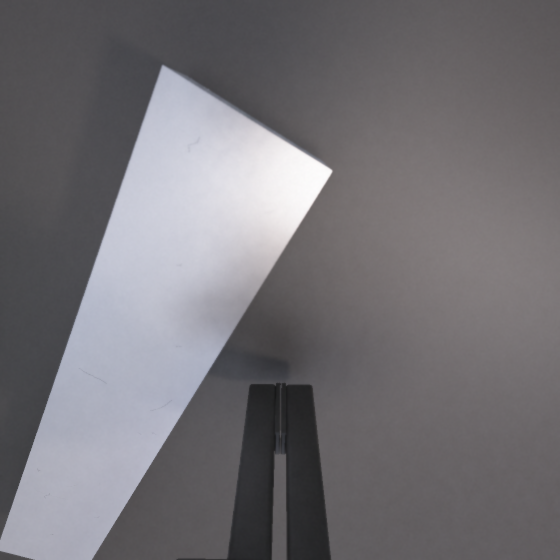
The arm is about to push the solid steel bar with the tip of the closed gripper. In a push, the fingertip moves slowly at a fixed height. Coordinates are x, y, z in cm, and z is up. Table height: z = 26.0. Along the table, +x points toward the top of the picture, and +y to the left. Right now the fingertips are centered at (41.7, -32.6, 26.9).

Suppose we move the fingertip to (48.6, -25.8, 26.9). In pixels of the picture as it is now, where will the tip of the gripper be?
(47, 214)

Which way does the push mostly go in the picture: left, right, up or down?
left

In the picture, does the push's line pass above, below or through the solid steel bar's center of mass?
Above it

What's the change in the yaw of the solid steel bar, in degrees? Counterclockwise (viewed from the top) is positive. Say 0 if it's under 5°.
32
